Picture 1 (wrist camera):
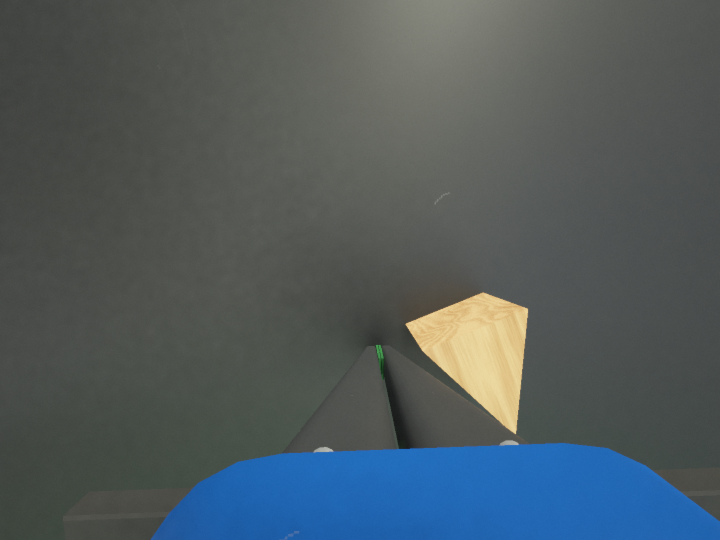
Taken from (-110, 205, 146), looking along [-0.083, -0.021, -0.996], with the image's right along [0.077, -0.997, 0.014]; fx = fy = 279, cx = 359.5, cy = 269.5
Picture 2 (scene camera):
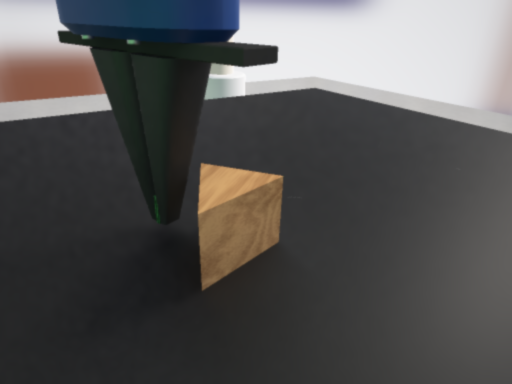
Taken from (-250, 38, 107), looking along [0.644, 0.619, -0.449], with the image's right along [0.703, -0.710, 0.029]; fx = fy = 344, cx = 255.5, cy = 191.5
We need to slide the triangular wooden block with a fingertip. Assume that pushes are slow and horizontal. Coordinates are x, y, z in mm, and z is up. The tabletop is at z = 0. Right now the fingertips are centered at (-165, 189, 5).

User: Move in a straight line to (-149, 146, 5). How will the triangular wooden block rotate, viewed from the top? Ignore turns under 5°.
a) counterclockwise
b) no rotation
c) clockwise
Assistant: c
